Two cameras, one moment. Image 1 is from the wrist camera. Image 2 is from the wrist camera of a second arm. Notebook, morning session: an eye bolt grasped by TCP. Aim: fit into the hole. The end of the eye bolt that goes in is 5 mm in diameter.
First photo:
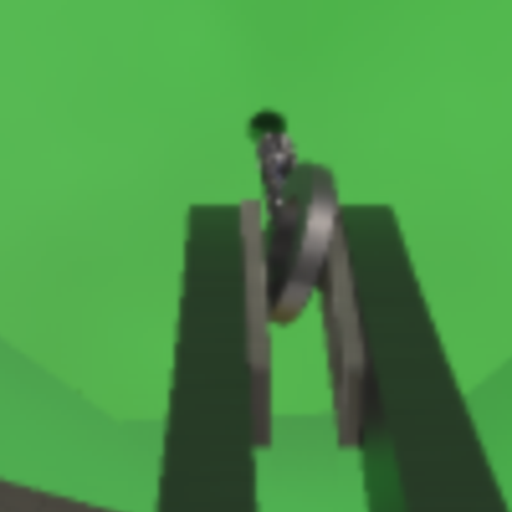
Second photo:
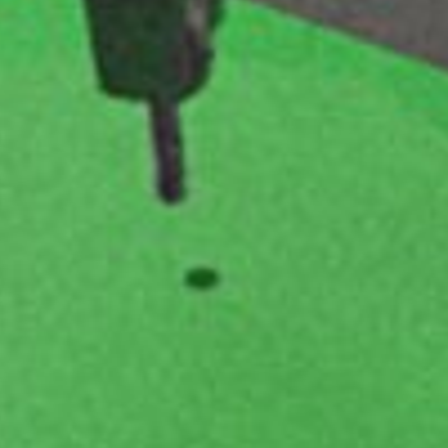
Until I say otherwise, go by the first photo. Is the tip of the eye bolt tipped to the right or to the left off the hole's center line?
Left
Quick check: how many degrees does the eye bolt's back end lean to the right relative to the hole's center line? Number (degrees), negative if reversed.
3
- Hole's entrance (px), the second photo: [202, 278]
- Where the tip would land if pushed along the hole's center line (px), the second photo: [176, 272]
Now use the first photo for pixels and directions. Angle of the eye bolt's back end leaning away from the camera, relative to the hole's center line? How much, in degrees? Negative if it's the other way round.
-3
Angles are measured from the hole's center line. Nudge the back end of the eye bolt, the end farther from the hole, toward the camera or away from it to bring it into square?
Away from it
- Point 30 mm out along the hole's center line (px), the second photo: [194, 106]
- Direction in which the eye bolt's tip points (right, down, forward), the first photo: [-0.04, -0.32, 0.95]
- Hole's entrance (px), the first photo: [267, 128]
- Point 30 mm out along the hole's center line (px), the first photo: [277, 244]
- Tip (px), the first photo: [275, 148]
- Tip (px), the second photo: [171, 197]
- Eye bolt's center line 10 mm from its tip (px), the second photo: [165, 137]
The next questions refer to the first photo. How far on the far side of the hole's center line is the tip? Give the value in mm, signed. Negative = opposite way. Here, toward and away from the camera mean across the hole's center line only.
-4
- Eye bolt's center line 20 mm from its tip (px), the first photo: [289, 221]
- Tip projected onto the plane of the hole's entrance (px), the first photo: [270, 101]
